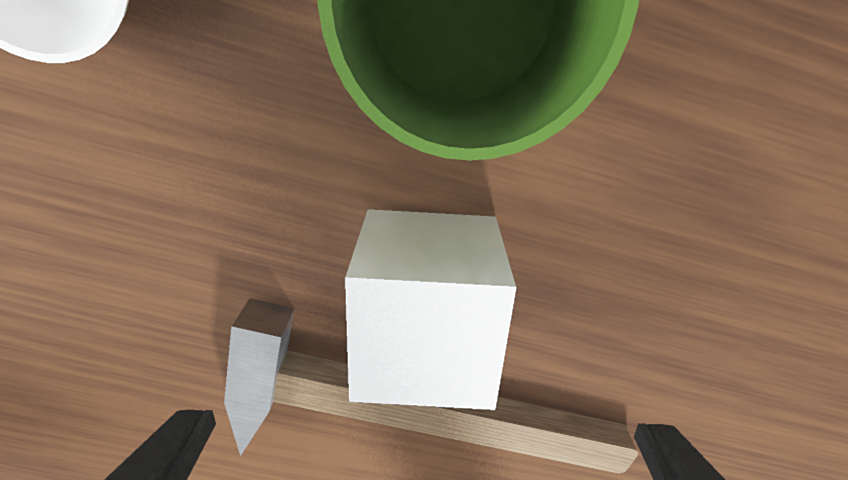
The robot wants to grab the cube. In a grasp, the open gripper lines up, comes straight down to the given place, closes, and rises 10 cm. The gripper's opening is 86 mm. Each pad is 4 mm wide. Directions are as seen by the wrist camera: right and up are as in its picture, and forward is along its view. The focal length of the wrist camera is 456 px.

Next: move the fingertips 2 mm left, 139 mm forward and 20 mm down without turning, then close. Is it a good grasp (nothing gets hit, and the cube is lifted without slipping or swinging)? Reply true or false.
true
